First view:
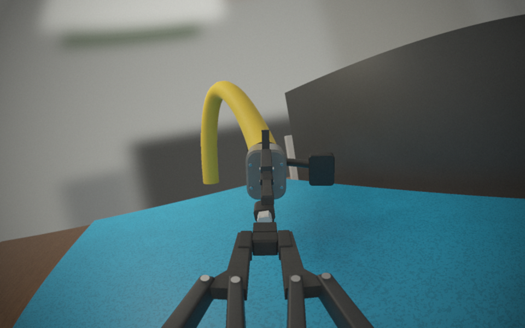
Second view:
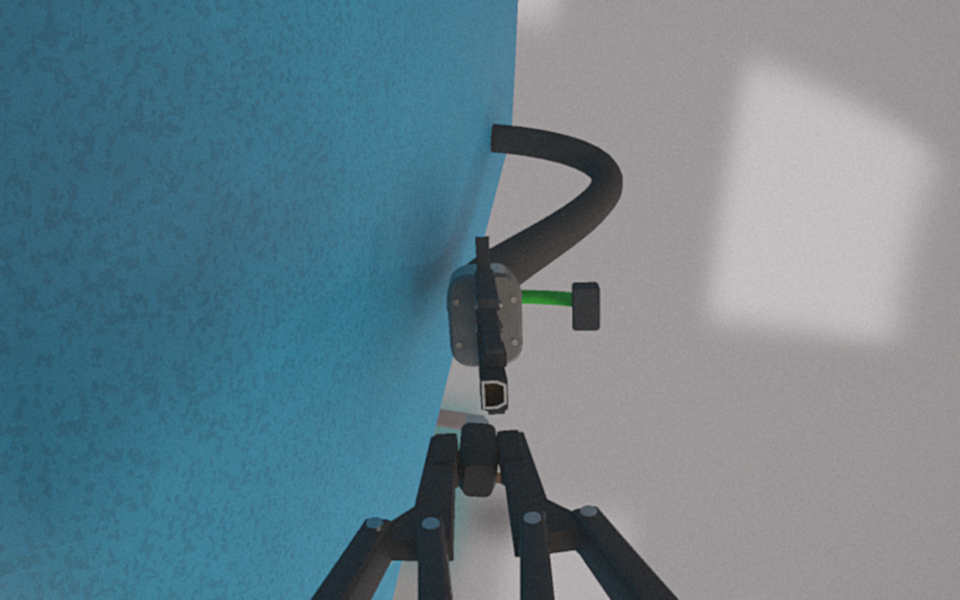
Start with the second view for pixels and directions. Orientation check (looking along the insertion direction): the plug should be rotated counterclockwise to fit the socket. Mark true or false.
True

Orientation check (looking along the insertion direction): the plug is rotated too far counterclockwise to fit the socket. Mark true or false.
False

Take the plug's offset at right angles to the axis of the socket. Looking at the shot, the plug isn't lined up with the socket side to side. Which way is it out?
Left
